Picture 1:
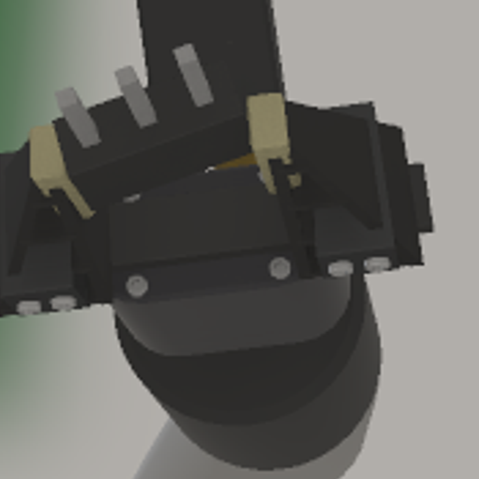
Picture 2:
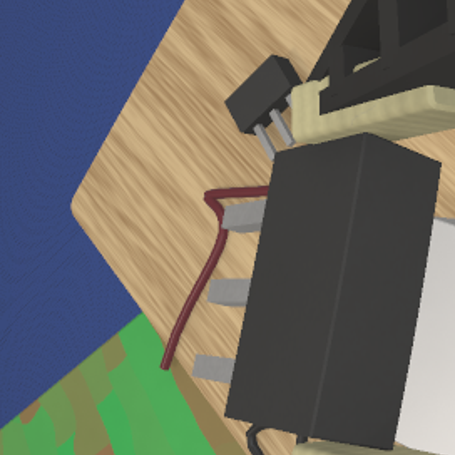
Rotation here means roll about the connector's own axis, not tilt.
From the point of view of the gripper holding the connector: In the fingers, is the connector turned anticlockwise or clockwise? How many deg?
13° clockwise
